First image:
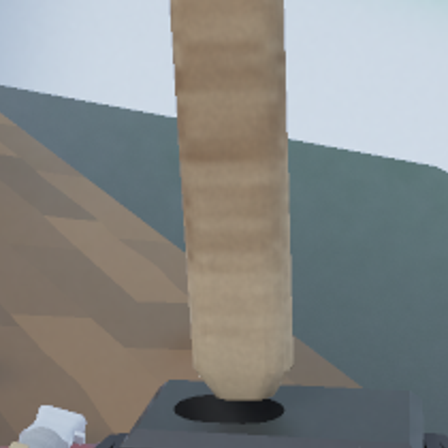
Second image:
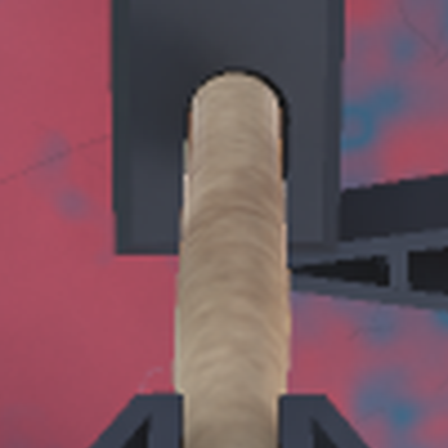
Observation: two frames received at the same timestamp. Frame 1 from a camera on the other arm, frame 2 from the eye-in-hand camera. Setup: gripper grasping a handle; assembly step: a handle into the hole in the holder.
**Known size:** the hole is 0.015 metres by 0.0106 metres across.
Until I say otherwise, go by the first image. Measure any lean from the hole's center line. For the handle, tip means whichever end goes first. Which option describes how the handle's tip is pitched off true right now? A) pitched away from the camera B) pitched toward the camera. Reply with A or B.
B
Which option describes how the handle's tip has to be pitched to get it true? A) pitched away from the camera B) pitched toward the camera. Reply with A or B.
A
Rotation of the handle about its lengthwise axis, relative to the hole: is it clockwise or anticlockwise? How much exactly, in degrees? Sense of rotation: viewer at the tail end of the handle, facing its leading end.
clockwise, 2°
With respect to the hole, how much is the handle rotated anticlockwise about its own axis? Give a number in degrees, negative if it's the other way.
-2
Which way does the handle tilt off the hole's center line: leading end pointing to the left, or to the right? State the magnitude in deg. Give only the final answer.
right, 2°
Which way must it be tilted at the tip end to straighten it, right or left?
left
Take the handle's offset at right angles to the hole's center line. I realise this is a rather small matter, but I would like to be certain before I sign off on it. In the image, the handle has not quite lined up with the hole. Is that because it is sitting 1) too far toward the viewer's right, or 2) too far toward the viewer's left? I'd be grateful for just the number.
1
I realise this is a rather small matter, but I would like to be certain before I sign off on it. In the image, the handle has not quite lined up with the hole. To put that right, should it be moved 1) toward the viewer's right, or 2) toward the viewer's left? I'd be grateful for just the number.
2
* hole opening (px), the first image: (229, 408)
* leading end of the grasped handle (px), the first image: (244, 394)
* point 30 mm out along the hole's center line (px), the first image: (225, 177)
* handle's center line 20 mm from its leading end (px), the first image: (237, 241)
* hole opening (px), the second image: (237, 142)
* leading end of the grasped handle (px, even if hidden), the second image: (233, 127)
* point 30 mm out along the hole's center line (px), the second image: (254, 237)
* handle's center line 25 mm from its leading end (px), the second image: (232, 216)
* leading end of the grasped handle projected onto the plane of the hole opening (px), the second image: (232, 122)
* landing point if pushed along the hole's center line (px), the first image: (244, 408)
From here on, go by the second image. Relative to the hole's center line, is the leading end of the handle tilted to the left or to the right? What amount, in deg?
right, 3°
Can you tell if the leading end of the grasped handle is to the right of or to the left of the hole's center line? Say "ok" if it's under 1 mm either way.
ok
